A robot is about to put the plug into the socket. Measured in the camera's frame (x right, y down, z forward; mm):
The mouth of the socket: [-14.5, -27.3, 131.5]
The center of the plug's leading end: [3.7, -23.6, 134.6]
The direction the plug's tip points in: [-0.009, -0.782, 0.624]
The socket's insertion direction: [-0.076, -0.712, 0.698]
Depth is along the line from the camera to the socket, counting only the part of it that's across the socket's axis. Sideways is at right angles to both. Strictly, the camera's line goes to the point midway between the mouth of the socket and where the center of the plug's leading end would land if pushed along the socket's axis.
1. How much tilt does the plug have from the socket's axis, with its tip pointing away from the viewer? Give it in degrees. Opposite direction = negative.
-6
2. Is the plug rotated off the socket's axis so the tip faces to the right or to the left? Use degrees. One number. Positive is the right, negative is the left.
4
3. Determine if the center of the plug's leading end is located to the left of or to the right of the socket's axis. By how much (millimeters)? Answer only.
right, 17.9 mm
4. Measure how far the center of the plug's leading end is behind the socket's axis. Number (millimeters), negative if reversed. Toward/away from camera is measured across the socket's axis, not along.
5.7
